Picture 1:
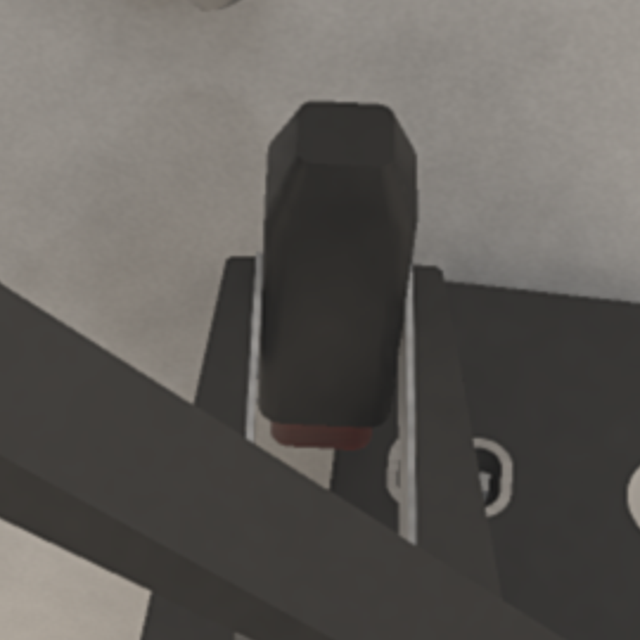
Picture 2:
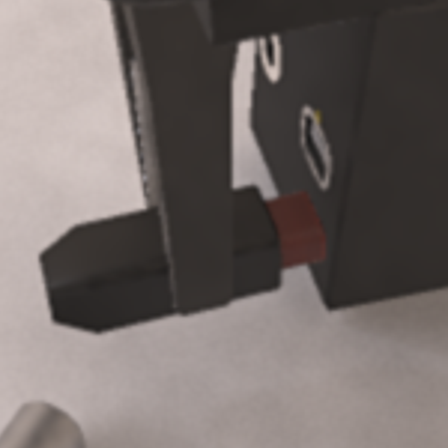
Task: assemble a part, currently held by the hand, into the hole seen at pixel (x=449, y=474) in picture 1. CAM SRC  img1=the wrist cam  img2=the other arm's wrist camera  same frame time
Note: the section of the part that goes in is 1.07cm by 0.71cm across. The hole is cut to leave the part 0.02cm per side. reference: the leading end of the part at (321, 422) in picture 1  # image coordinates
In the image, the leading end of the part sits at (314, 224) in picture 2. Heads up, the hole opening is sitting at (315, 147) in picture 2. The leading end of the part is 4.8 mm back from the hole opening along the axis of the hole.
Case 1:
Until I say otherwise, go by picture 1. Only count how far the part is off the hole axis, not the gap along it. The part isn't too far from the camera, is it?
Yes, it is.

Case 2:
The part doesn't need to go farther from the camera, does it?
No, it doesn't.

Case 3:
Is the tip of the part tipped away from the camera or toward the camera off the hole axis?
toward

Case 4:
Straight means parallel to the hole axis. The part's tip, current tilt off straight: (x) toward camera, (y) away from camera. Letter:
x

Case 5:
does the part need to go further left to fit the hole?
no

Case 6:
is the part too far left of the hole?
yes
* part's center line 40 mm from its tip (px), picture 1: (345, 142)
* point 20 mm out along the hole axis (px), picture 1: (472, 369)
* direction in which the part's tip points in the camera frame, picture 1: [-0.05, 0.57, 0.82]
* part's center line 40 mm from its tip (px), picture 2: (52, 287)
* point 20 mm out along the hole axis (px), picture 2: (193, 167)
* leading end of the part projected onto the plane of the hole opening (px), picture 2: (344, 219)
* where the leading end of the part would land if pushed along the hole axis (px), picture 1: (319, 446)
